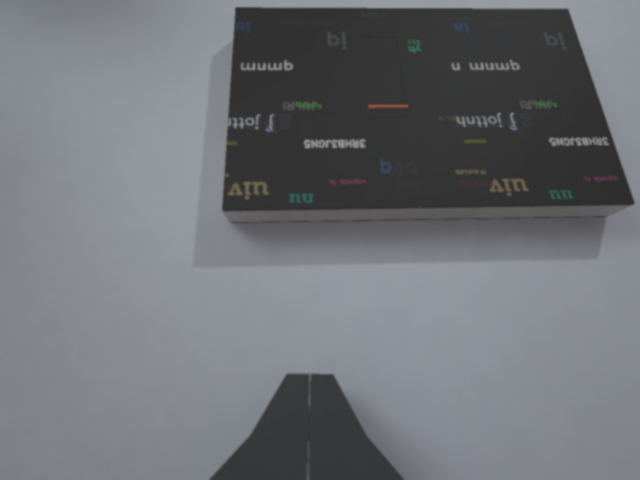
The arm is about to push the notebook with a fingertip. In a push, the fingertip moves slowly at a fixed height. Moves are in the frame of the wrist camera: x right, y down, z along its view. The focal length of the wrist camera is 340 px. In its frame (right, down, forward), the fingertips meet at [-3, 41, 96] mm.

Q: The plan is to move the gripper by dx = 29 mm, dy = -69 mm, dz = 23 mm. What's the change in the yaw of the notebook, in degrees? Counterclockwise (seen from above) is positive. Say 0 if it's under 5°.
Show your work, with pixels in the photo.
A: The push goes from [309, 386] to [395, 161].
In the photo, it goes mostly up.
The center of mass is at [412, 107].
The push's line passes through the center of mass.
Pushing up, through the center of mass, slides it with almost no turn.
Answer: 0
